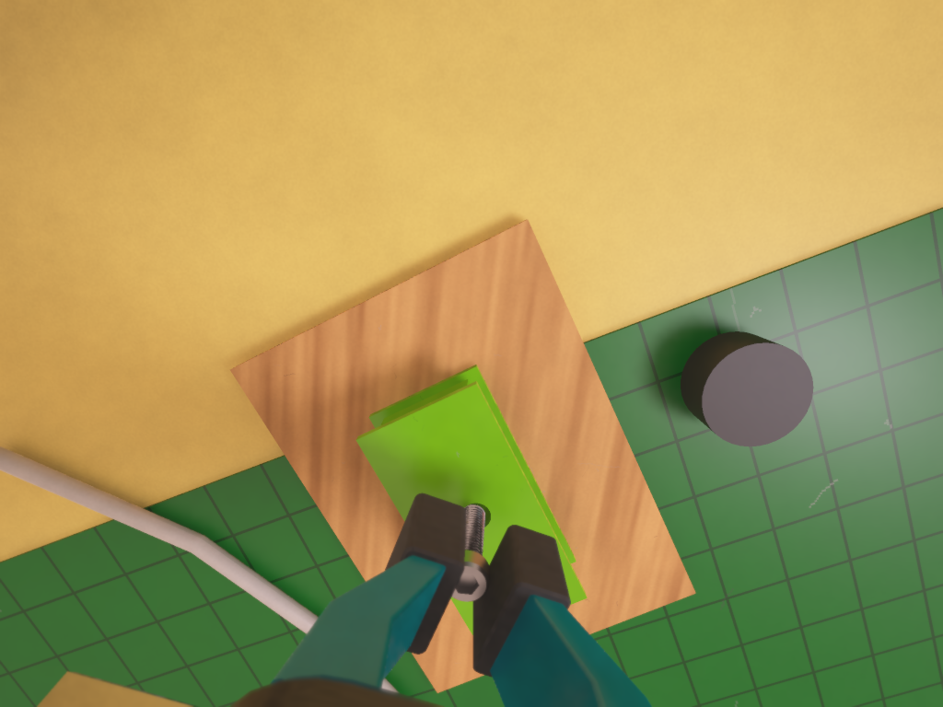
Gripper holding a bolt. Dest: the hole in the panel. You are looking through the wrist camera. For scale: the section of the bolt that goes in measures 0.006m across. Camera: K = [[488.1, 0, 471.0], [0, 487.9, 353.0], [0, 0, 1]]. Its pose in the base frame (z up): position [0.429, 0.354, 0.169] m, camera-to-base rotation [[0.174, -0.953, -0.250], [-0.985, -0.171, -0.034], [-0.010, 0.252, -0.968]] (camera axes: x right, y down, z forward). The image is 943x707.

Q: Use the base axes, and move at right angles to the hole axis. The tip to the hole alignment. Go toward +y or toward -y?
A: -y
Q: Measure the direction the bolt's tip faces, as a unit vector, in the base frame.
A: [0.00, -0.06, -1.00]
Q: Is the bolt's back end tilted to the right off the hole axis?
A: no
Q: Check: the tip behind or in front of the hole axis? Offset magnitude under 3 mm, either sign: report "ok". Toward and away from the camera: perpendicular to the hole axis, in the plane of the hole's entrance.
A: ok
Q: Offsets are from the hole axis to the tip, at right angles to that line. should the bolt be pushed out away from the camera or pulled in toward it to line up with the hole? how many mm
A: pushed out away from the camera, 0.8 mm
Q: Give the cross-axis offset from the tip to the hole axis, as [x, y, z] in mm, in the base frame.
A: [-0.6, -0.7, 0.0]
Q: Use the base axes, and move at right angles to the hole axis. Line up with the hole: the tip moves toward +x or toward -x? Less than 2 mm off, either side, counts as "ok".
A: ok
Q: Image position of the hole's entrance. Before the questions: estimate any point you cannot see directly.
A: [475, 516]
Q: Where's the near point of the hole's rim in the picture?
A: [476, 503]
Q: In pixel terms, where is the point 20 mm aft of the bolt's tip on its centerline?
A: [467, 569]
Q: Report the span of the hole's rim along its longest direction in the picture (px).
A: 30 px
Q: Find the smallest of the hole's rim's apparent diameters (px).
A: 26 px
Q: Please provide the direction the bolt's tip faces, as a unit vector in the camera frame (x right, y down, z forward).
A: [0.07, -0.24, 0.97]
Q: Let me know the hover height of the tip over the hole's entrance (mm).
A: 0.3 mm
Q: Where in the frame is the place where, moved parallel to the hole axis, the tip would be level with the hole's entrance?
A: [473, 513]
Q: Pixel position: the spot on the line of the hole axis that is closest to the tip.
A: [475, 517]
